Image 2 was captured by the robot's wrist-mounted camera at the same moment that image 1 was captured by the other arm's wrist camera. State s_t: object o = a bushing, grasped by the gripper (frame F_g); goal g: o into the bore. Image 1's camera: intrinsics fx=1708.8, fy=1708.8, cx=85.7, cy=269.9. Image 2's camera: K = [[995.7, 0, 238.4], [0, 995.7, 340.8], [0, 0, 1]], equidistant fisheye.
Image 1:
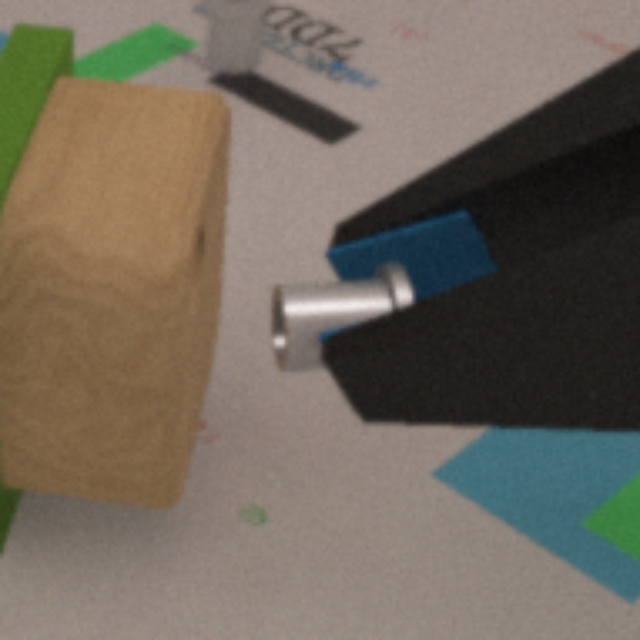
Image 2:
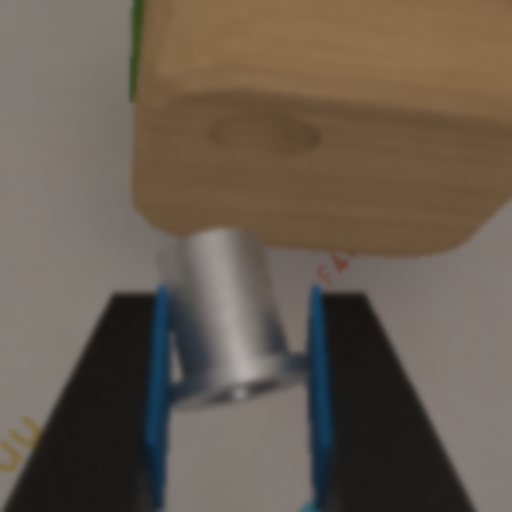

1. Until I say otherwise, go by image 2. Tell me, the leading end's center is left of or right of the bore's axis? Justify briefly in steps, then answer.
Leading end at (207, 248), bore at (264, 137)
Gap along the axis ≈ 12.0 mm
Pushed straight in, it lands at (213, 148)
Its miss has a component of 50.5 px left
Scale that way ≈ 9.01 px/mm
Offset = 50.5 / 9.01 = 5.6 mm
=> Left

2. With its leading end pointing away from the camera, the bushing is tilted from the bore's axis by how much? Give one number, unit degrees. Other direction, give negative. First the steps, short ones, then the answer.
If it were straight, the bushing would be seen about 72° from end-on
It's seen about 74° from end-on
Its back end leans 74 - 72 = 2° away from the camera, so its leading end points towards the camera
=> -2

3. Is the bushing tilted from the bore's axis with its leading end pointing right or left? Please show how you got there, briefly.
Leading end at (207, 248)
10 mm back along its center line: (228, 335)
If it were straight, that would be at (201, 337)
The difference has a component of 26.8 px right
At about 9.39 px/mm, that's 26.8 / 9.39 = 2.9 mm
Its back end leans asin(2.9 / 10) = 17° that way, so its leading end points left
=> Left

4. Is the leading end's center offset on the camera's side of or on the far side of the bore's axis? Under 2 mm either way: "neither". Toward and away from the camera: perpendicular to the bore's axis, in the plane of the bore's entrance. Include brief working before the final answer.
Image 2: leading end at (207, 248), bore at (264, 137)
Image 1: leading end at (279, 328), bore at (197, 269)
Let g be the gap along the axis, d the offset away from image 2's camera, and s the offset to the right in image 2
s ≈ -5.6 mm
In image 2 it looks 12.3 mm out along the axis: 0.91 g + 0.42 d + 0.01 s = 12.3
In image 1 it looks 6.5 mm across the axis (down is positive): 0.74 d - 0.67 s = 6.5
Solving: g = 11.9 mm, d = 3.7 mm
=> Far side
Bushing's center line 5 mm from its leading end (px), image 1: (316, 326)
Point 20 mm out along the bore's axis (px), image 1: (345, 287)
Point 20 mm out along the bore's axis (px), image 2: (256, 313)
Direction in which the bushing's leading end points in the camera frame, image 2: [-0.24, -0.95, 0.19]
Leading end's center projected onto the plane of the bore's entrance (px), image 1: (190, 317)

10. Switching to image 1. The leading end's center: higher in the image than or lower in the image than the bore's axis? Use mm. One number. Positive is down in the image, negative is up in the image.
6.5

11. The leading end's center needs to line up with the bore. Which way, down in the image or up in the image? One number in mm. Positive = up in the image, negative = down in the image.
6.5
